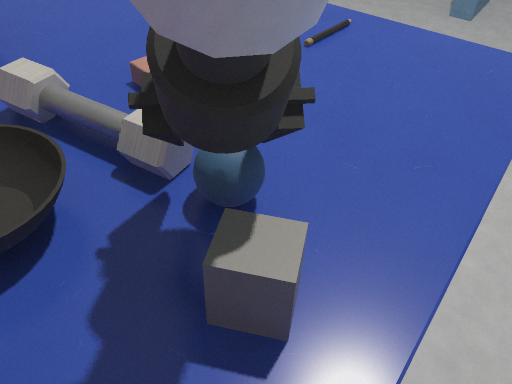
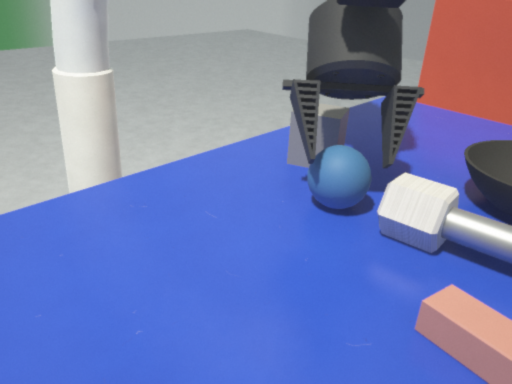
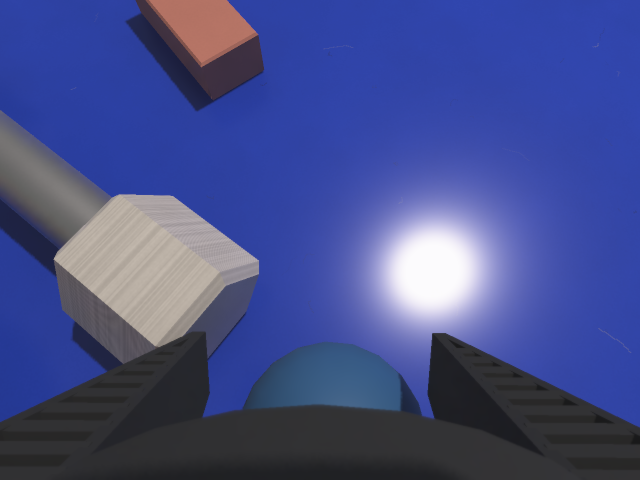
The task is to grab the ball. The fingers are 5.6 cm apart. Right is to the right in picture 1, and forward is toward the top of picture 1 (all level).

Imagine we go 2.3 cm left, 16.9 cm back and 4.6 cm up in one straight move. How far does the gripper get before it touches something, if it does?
All the way
